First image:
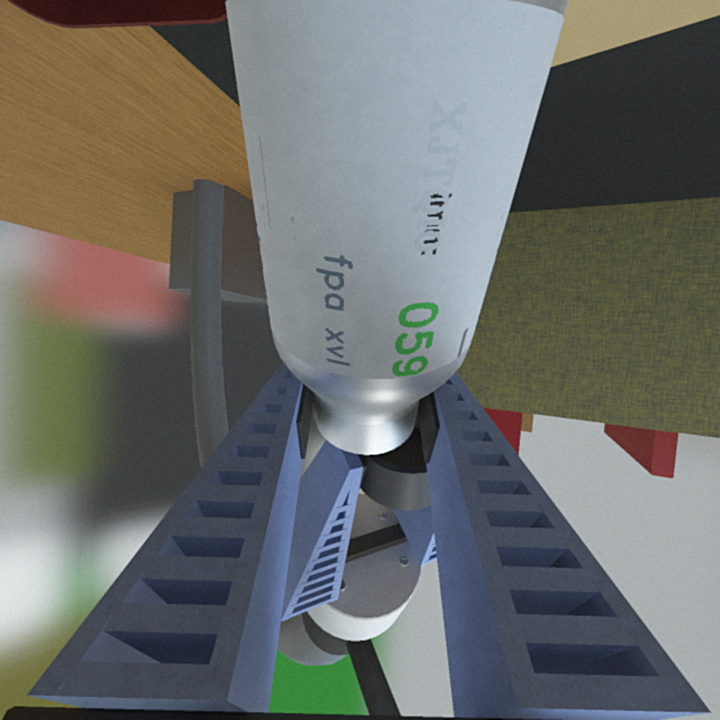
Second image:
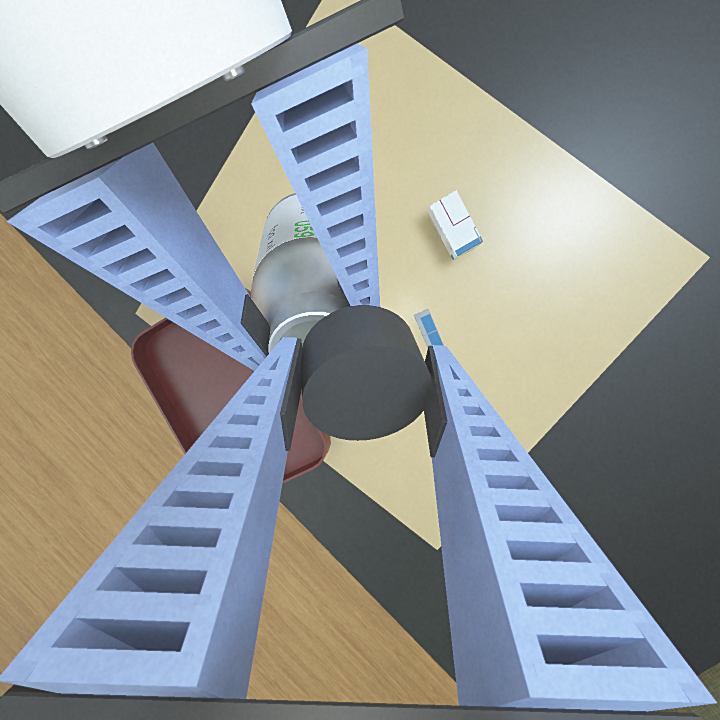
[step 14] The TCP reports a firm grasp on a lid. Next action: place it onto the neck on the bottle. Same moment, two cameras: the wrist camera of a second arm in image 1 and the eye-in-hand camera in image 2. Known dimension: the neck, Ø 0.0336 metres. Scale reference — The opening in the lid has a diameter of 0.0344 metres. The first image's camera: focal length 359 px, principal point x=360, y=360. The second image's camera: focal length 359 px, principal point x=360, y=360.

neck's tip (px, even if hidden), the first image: x=364, y=414
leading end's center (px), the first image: x=406, y=425
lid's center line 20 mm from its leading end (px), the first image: x=402, y=460
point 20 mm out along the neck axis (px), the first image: x=362, y=450
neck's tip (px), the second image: x=315, y=351
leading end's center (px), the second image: x=358, y=354
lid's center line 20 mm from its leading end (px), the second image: x=367, y=395
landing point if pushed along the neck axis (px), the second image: x=356, y=341
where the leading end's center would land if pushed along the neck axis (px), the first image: x=409, y=411

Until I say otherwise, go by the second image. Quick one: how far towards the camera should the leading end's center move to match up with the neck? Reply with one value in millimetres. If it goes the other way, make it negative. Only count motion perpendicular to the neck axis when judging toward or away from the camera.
-2.8

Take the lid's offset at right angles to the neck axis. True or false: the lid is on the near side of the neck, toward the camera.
True

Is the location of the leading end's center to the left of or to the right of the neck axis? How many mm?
right, 14.9 mm

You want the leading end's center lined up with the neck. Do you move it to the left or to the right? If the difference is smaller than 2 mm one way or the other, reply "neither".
left

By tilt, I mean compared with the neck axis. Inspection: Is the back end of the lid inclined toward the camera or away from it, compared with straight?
The back end is inclined 2° toward the camera.

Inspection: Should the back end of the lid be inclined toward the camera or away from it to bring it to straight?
The back end should be inclined 2° away from the camera.

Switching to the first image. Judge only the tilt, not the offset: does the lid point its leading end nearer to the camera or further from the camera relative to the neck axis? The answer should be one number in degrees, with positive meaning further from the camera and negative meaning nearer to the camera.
1

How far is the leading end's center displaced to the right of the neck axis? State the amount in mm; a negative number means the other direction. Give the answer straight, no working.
14.7
